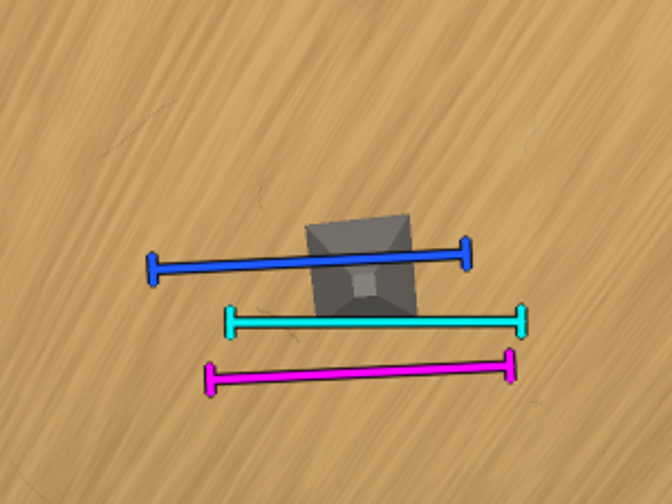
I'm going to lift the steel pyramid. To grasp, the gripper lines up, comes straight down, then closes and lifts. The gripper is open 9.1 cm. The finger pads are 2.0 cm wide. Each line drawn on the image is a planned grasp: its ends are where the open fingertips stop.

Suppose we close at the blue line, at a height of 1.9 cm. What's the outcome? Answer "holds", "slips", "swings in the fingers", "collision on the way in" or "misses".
holds
